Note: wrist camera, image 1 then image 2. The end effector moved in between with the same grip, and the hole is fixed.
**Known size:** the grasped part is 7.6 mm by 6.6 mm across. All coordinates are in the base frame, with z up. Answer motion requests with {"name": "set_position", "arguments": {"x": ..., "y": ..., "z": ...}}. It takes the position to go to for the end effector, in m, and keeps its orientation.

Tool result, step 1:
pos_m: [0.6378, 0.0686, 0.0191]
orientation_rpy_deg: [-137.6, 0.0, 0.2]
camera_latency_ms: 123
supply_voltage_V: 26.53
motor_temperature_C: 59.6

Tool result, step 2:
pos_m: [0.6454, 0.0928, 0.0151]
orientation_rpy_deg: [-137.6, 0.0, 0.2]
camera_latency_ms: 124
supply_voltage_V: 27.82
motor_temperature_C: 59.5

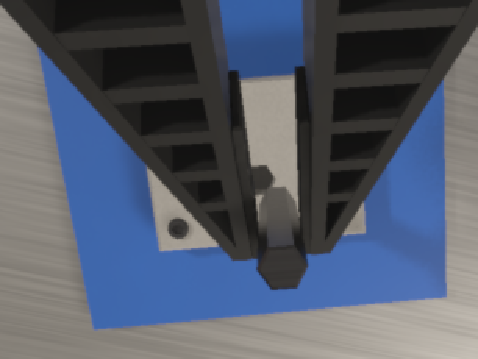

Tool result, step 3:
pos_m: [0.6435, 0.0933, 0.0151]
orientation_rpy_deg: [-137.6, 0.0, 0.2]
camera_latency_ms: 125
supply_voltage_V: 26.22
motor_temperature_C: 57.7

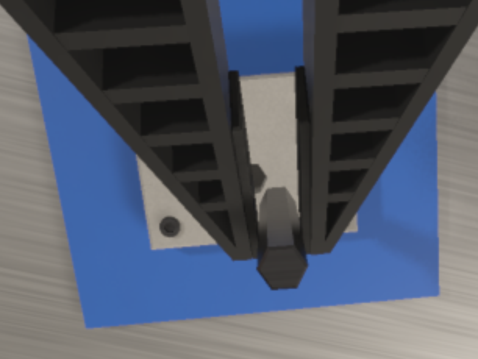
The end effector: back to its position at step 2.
{"name": "set_position", "arguments": {"x": 0.6454, "y": 0.0928, "z": 0.0151}}
